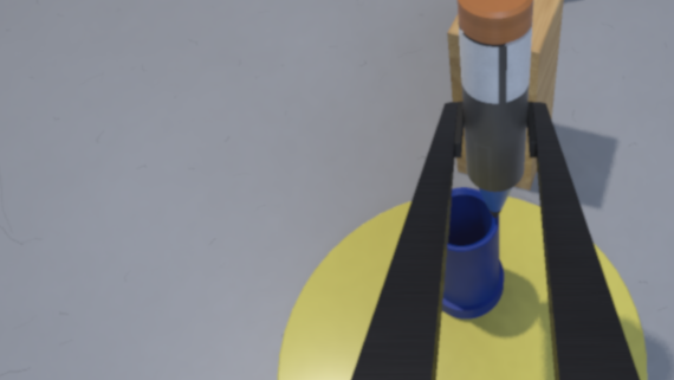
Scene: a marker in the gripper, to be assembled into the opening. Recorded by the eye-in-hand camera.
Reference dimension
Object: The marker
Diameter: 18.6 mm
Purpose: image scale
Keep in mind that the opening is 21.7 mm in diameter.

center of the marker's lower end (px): (495, 216)
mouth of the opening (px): (462, 217)
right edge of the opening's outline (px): (492, 216)
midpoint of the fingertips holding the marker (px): (495, 108)
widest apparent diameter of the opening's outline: 60 px
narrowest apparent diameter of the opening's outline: 51 px
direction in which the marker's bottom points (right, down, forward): [0.00, 0.65, 0.76]
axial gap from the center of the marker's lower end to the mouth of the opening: 1.7 mm
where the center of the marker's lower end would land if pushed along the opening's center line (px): (495, 218)
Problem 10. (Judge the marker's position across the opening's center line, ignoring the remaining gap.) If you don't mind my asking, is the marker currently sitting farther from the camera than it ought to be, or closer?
closer
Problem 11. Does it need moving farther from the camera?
Yes.
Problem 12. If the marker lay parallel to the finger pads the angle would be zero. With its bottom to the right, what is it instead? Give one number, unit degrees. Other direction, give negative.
0
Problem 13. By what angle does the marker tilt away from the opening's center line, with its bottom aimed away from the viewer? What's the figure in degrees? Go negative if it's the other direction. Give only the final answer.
0
